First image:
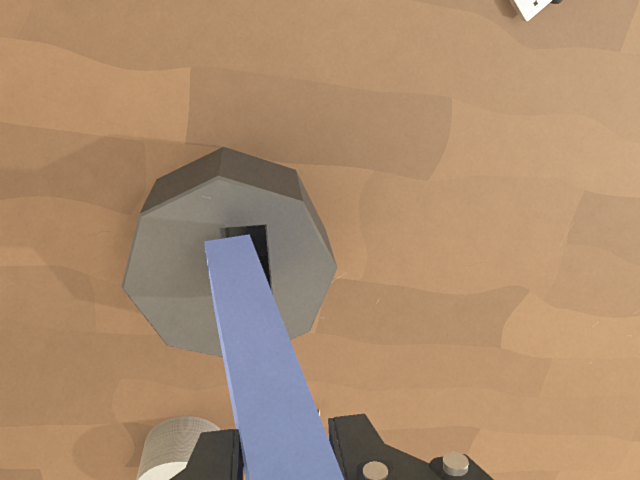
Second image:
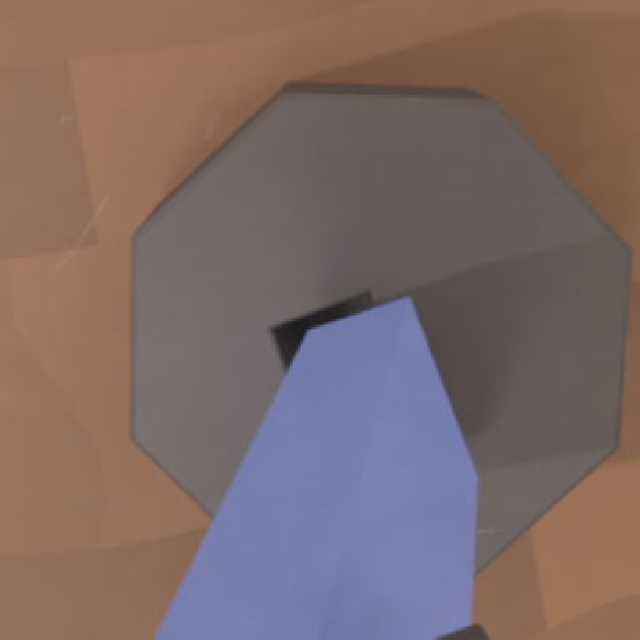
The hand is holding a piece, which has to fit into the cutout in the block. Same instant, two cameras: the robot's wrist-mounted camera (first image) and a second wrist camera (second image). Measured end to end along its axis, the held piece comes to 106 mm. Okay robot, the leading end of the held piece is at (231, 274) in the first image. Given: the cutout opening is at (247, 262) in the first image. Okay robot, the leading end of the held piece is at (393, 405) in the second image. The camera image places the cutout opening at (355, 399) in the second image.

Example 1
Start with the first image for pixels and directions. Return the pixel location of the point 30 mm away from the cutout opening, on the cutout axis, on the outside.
(246, 308)
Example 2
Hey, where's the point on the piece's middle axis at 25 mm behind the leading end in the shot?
(241, 312)
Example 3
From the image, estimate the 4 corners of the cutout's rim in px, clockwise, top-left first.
(221, 228), (265, 225), (271, 294), (230, 298)
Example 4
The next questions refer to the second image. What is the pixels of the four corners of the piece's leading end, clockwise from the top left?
(308, 330), (409, 296), (478, 478), (379, 509)
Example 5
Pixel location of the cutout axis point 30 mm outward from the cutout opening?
(364, 466)
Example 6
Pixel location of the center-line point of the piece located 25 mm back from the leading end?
(377, 474)
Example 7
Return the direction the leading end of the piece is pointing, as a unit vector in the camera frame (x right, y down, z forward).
[0.09, -0.22, 0.97]
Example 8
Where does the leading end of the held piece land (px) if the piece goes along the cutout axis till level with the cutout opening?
(390, 388)
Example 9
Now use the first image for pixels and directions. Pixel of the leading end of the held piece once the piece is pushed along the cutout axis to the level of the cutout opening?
(232, 263)
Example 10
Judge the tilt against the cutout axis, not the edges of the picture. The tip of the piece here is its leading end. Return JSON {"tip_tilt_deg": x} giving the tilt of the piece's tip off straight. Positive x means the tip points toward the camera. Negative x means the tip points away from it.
{"tip_tilt_deg": -2}
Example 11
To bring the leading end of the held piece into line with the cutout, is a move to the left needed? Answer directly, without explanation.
no
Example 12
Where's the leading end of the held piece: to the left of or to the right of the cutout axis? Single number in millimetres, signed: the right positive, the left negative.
-5.4
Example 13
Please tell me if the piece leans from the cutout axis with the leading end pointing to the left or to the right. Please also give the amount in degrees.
9 deg left
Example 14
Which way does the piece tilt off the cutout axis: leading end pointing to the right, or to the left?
left
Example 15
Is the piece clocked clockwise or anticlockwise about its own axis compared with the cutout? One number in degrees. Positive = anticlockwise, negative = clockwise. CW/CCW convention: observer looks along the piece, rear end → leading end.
0
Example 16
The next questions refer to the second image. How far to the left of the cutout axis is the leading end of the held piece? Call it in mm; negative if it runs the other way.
-5.4
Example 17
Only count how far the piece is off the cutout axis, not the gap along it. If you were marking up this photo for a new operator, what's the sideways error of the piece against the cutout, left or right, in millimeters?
Right, 5.4 mm
